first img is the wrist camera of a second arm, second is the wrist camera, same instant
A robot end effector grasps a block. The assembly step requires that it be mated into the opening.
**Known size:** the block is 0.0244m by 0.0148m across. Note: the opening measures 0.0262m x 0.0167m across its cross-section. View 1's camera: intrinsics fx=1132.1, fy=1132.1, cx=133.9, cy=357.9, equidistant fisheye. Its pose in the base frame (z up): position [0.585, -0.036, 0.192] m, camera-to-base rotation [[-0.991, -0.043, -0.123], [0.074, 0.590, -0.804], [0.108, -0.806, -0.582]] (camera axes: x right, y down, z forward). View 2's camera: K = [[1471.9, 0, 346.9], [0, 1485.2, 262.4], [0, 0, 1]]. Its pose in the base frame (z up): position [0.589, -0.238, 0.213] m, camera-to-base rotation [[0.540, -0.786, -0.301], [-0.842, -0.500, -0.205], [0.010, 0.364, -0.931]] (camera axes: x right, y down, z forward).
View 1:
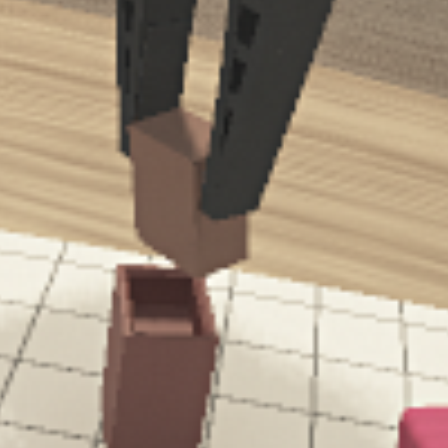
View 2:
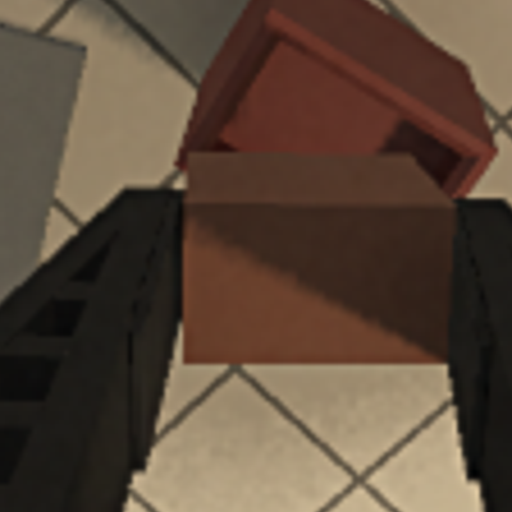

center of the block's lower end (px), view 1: (191,248)
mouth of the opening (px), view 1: (165,299)
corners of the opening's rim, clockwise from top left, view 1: (128,269), (193,273), (206,332), (136,328)
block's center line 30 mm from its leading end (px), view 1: (186,133)
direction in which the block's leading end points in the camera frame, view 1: [0.06, 0.80, 0.60]
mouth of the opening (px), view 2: (336,159)
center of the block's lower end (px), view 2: (298,220)
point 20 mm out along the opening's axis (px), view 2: (336,215)
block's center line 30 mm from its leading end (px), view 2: (318,285)
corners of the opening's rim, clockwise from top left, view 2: (279,42), (465,159), (389,268), (206,159)
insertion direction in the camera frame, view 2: [-0.01, -0.36, 0.93]
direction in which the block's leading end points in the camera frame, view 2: [-0.09, -0.22, 0.97]
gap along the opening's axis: 16.5 mm
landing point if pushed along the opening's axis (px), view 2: (301,174)
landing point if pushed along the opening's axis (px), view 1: (182,306)
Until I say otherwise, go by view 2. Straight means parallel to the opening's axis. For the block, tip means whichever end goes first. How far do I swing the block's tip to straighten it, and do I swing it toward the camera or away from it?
9°, toward the camera
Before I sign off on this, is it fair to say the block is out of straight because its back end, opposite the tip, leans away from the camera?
No
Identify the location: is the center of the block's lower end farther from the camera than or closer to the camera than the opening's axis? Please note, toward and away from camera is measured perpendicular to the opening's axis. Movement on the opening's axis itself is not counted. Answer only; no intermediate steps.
farther
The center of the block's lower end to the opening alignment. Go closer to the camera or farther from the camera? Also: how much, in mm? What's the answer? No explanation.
closer, 2.0 mm
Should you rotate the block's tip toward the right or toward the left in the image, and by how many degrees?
Toward the right, 4°
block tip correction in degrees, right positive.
4
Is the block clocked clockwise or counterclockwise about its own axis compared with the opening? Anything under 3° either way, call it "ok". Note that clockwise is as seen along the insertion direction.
counterclockwise
